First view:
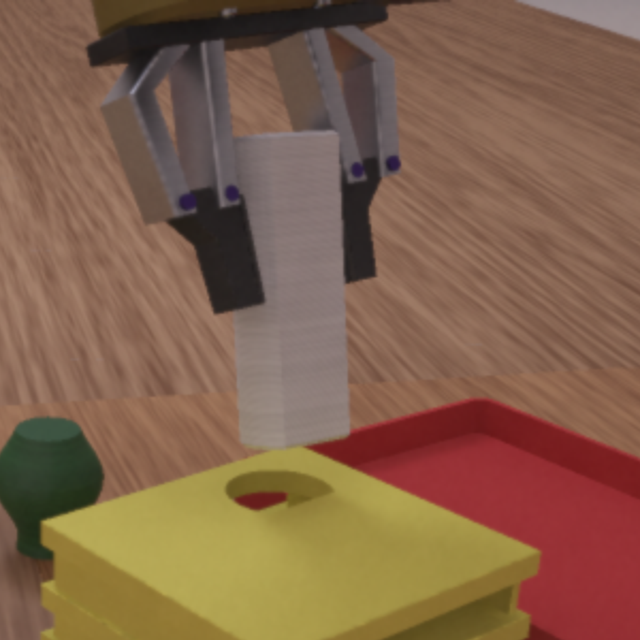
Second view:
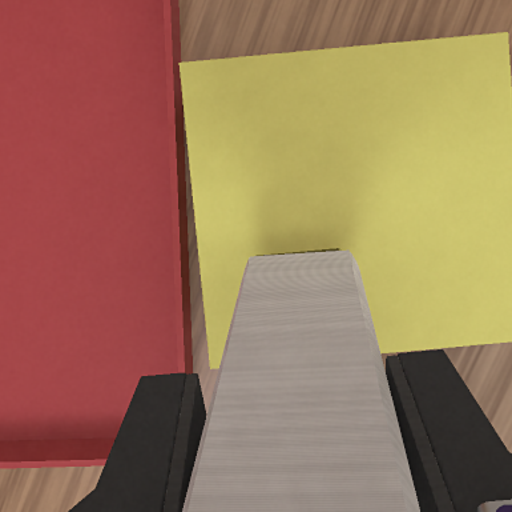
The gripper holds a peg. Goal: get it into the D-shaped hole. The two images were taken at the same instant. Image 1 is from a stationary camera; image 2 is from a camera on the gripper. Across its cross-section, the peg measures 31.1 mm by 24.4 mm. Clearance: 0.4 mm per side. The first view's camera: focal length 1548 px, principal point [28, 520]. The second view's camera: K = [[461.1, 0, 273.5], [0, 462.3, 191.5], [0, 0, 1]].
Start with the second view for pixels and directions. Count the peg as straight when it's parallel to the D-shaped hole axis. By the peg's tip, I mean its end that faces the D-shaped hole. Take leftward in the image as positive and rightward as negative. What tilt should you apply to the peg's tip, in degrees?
3°

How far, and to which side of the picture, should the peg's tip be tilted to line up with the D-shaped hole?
3° to the left

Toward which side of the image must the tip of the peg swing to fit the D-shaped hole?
Left

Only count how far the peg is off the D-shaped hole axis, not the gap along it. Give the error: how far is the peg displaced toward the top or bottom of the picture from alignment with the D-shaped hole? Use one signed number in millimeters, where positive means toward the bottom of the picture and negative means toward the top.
-4.4 mm

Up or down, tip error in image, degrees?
Up 15°

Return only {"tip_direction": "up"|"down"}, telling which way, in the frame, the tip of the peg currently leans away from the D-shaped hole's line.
{"tip_direction": "up"}
